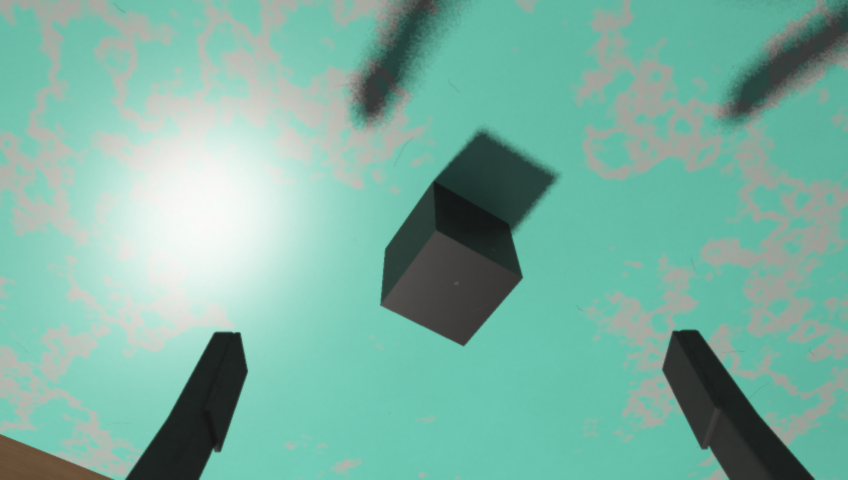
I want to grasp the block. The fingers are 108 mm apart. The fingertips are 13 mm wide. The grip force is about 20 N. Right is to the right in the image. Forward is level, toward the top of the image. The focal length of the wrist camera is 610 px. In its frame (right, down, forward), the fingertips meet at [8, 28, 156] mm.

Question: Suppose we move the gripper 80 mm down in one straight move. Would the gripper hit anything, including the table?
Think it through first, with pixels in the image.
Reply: Path of the gripper's tip: [456, 350] to [444, 205]
Height above the table: 73 mm to -7 mm
After 74 mm, a finger hits the table at [598, 198].
Answer: Yes

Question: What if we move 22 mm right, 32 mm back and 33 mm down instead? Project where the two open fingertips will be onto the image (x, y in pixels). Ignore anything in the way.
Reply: [349, 358] and [676, 356]

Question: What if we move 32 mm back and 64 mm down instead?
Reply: [299, 303] and [589, 302]

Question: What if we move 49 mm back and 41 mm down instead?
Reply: [293, 378] and [597, 377]

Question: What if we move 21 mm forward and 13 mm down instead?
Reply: [245, 254] and [664, 253]

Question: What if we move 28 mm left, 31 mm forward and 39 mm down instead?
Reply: [163, 176] and [543, 175]

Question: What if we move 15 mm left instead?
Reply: [184, 352] and [606, 350]
